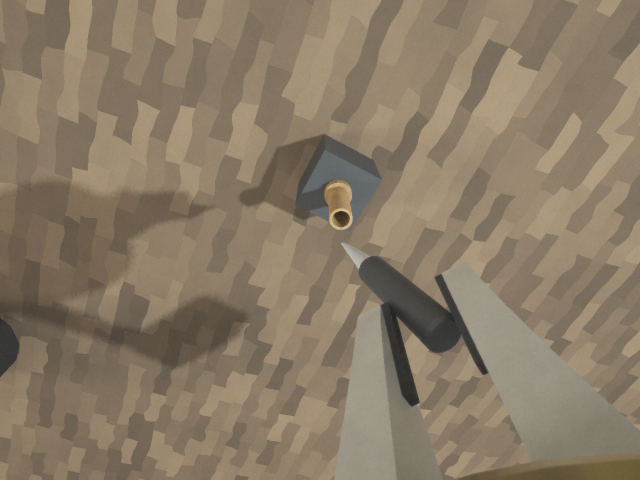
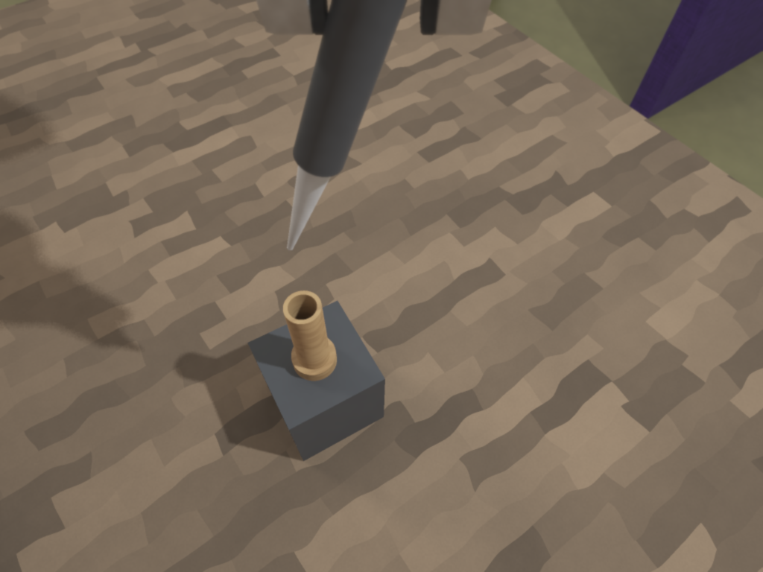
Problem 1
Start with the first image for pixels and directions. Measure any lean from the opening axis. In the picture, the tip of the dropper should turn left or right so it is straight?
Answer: right
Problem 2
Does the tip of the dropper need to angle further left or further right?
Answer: Further right
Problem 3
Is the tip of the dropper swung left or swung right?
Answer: It's swung left.
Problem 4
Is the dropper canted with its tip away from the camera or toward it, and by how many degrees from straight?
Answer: Tip away from the camera, 8°
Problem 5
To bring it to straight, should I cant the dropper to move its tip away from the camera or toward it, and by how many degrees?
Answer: Tip toward the camera, 8°
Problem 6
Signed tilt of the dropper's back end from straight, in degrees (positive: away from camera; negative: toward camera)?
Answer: -8°
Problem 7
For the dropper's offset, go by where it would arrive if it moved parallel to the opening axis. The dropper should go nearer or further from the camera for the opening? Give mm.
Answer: Further, 1 mm.
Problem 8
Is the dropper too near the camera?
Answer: Yes
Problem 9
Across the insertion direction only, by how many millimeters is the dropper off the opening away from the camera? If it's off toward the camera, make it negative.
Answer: -1 mm
